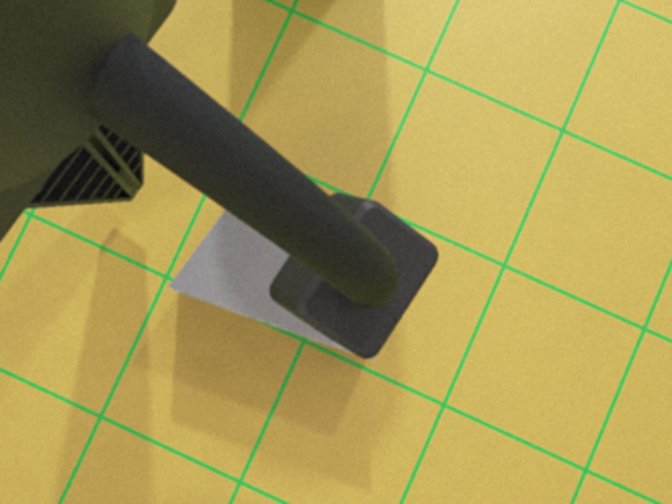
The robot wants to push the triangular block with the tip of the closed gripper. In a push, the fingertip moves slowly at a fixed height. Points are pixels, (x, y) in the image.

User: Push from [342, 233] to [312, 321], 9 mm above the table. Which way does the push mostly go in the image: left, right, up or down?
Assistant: down

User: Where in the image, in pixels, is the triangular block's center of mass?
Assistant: [262, 280]

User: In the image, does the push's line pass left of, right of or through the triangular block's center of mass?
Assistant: Right of it

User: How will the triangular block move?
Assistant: It slides, and turns clockwise by about 35° (seen from above).
